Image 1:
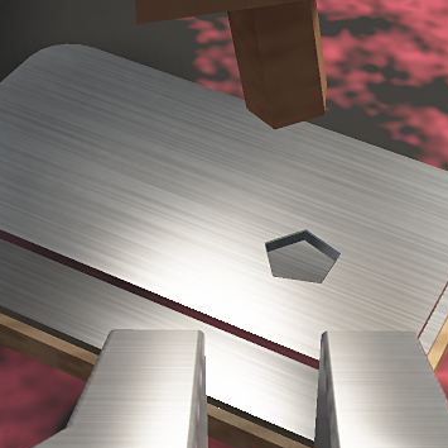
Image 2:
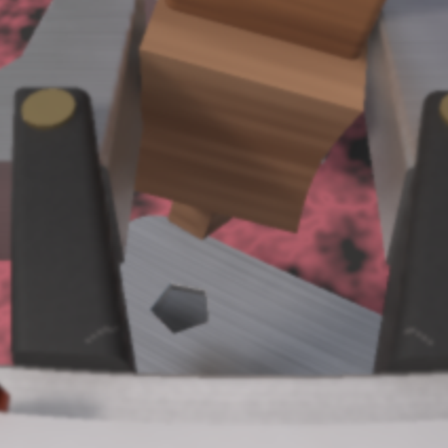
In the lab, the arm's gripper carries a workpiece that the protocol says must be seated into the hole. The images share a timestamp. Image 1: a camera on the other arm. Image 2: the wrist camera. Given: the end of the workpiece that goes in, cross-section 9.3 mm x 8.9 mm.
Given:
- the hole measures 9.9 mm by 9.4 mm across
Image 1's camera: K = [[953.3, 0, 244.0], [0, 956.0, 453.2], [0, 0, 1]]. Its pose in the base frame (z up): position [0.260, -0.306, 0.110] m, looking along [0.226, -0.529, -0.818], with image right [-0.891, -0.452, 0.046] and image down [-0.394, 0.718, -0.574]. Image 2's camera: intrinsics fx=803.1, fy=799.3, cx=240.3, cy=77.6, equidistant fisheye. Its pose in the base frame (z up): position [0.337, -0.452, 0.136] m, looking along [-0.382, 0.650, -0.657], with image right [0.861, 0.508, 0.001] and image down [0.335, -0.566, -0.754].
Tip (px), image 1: (290, 105)
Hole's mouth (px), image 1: (301, 256)
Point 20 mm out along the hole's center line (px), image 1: (317, 126)
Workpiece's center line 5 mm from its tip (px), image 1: (283, 62)
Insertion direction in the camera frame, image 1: [-0.05, 0.57, 0.82]
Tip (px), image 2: (197, 212)
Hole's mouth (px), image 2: (181, 307)
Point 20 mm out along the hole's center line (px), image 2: (174, 234)
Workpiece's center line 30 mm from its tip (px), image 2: (245, 74)
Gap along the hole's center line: 23.6 mm
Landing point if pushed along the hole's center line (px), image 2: (203, 301)
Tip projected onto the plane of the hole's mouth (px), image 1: (275, 263)
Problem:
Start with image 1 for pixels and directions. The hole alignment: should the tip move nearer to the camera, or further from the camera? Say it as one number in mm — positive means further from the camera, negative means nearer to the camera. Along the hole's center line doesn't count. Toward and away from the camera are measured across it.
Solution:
1.8
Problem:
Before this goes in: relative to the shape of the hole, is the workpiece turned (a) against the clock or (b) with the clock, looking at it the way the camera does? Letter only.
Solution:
a
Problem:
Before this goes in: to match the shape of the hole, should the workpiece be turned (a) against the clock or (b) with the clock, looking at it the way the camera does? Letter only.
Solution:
b
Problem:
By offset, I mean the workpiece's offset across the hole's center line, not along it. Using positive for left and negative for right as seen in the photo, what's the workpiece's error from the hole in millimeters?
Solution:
+3.3 mm
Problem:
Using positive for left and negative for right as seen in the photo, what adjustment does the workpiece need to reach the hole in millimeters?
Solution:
-3.3 mm
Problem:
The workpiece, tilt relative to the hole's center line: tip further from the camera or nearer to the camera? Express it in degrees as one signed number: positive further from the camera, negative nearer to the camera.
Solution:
-4
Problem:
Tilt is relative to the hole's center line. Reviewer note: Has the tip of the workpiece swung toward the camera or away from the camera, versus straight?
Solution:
The tip has swung 4° toward the camera.
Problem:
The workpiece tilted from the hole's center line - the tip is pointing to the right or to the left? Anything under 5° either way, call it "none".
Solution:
Right
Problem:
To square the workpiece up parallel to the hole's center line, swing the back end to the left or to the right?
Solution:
Right
